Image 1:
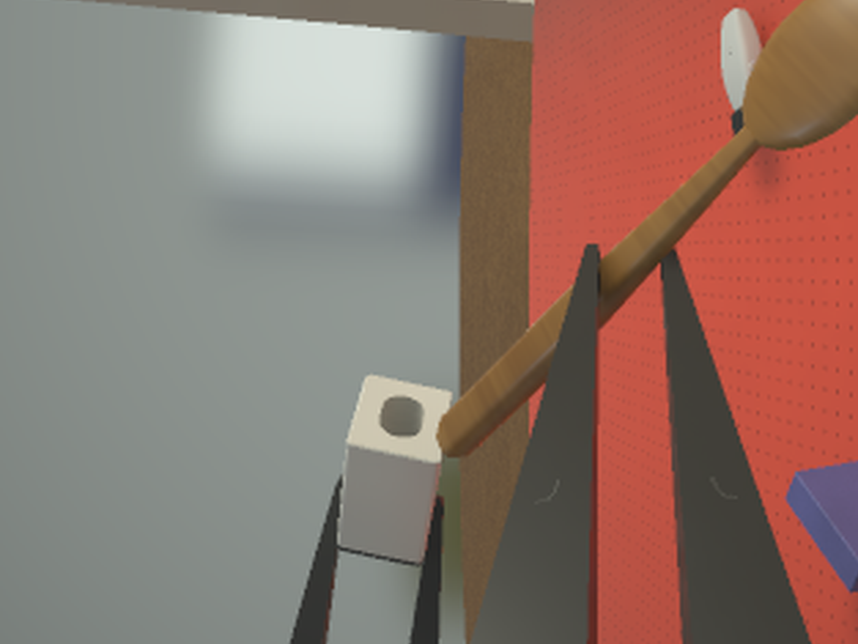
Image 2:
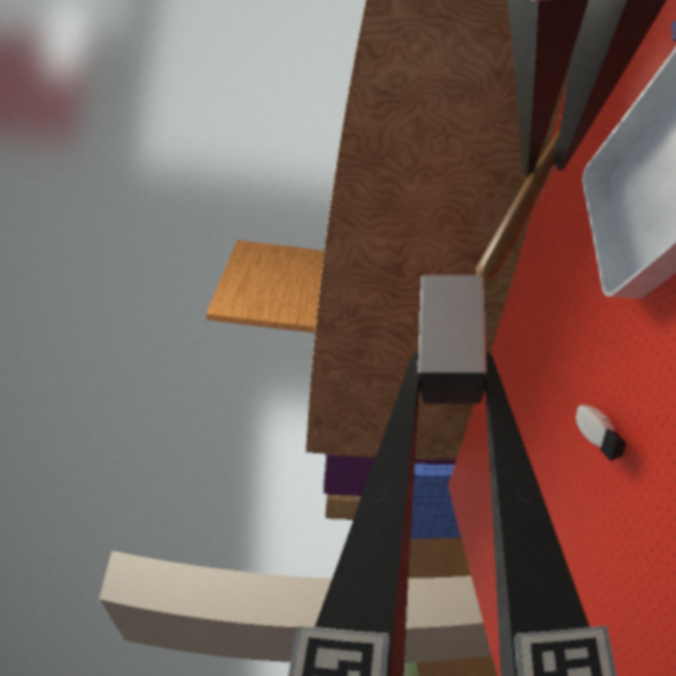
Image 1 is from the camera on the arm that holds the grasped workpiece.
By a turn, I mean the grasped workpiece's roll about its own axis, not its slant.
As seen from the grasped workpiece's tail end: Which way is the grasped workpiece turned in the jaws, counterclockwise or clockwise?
Counterclockwise
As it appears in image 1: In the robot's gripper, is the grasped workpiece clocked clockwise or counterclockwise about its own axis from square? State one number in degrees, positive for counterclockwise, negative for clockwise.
34
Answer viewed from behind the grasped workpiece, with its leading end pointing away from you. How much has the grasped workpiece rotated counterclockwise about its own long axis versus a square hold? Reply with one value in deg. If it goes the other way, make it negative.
34
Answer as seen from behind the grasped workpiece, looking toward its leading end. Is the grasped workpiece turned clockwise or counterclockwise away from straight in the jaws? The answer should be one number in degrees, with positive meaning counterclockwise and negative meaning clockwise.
34
